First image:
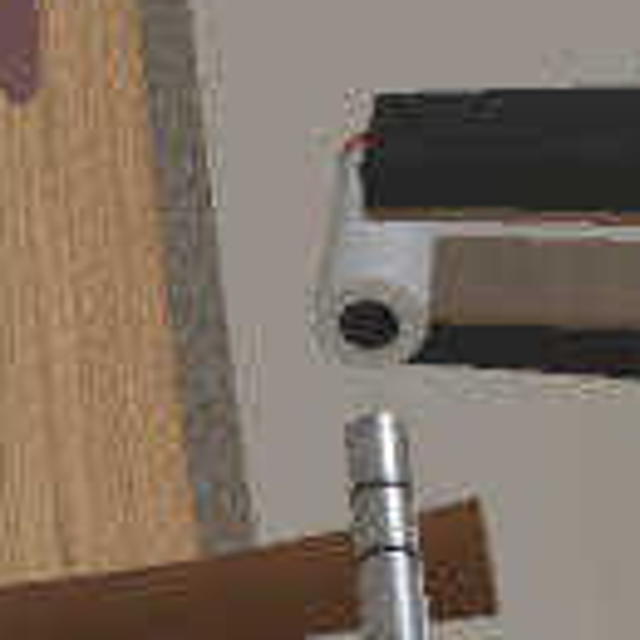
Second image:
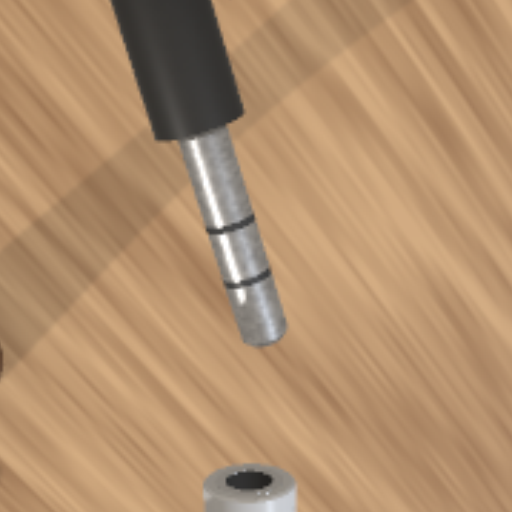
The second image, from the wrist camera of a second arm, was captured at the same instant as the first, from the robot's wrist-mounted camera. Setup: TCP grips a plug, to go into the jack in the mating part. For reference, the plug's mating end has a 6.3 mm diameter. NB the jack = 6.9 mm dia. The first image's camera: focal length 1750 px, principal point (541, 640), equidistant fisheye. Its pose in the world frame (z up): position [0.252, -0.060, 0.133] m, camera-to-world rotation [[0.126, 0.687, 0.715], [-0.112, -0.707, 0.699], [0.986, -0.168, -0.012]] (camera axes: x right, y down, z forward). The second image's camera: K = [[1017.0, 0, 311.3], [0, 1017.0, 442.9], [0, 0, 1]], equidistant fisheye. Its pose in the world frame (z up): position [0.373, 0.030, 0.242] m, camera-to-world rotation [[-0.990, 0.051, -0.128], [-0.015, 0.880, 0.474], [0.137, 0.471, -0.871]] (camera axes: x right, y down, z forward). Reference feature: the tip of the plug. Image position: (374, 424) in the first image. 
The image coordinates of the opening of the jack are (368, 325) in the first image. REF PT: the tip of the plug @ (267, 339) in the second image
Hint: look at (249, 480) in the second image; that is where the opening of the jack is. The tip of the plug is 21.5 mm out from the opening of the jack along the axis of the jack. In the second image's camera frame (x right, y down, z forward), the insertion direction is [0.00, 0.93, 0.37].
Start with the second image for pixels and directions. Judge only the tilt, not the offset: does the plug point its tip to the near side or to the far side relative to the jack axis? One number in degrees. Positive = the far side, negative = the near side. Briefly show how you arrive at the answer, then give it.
If it were straight, the plug would be seen about 74° from end-on
It's seen about 68° from end-on
Its back end leans 74 - 68 = 6° to the near side, so its tip points to the far side
Answer: 6

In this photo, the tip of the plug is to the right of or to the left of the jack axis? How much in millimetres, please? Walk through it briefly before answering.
Tip at (267, 339), jack at (249, 480)
Gap along the axis ≈ 21.5 mm
Pushed straight in, it lands at (269, 487)
Its miss has a component of 20.0 px right
Scale that way ≈ 7.07 px/mm
Offset = 20.0 / 7.07 = 2.8 mm
Answer: right, 2.8 mm

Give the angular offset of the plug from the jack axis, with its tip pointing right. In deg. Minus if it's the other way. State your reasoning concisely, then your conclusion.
Tip at (267, 339)
30 mm back along its center line: (200, 125)
If it were straight, that would be at (264, 112)
The difference has a component of 64.2 px left
At about 8.05 px/mm, that's 64.2 / 8.05 = 8.0 mm
Its back end leans asin(8.0 / 30) = 15° that way, so its tip points right
Answer: 15

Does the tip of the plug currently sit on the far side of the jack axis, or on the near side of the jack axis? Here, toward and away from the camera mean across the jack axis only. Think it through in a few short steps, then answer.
The second image: tip at (267, 339), jack at (249, 480)
The first image: tip at (374, 424), jack at (368, 325)
Let g be the gap along the axis, d the offset away from the second image's camera, and s the offset to the right in the second image
s ≈ 2.8 mm
In the second image it looks 18.6 mm out along the axis: 0.91 g + 0.41 d = 18.6
In the first image it looks 1.9 mm across the axis (right is positive): -0.98 d - 0.21 s = 1.9
Solving: g = 21.6 mm, d = -2.5 mm
Answer: near side

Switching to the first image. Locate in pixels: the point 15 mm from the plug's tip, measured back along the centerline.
(386, 547)

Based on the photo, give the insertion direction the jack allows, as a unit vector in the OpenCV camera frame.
[0.00, -0.72, 0.69]

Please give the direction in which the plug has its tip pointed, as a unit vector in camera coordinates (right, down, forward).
[-0.13, -0.87, 0.48]

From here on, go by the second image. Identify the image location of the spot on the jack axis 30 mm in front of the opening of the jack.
(244, 273)

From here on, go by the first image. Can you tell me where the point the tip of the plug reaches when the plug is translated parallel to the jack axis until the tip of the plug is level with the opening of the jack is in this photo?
(388, 303)

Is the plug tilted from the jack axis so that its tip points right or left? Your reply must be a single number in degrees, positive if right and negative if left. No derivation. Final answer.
-10
